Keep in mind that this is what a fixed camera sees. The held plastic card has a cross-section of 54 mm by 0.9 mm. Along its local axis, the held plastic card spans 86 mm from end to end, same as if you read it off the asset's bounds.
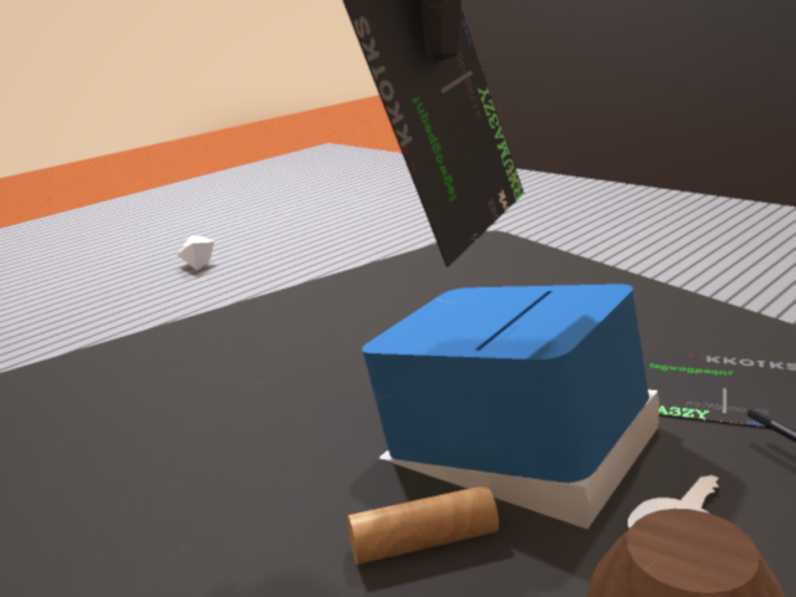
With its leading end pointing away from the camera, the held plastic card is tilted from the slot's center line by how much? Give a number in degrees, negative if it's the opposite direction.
6
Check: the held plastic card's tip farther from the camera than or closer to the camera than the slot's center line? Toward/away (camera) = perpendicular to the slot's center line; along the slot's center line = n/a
closer
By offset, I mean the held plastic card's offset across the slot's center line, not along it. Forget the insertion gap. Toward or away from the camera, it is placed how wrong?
Too much toward the camera
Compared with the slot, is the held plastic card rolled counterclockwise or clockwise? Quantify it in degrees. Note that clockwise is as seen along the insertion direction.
0°
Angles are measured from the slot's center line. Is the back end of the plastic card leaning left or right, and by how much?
Left, 8°
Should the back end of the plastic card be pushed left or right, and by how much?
Right, 8°
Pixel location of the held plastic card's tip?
(488, 228)
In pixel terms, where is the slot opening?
(516, 318)
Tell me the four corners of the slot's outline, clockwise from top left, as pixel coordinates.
(473, 350), (547, 291), (553, 290), (479, 350)
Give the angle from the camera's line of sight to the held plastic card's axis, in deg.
72°
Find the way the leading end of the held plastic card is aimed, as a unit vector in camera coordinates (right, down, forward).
[0.36, 0.87, 0.35]
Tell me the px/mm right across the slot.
2.9
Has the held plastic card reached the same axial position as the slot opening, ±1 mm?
no
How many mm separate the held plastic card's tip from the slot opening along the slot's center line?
36 mm
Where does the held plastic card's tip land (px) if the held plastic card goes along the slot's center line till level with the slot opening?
(509, 330)
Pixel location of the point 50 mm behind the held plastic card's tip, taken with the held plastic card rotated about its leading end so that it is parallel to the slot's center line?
(456, 71)
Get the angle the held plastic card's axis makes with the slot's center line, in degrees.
10°
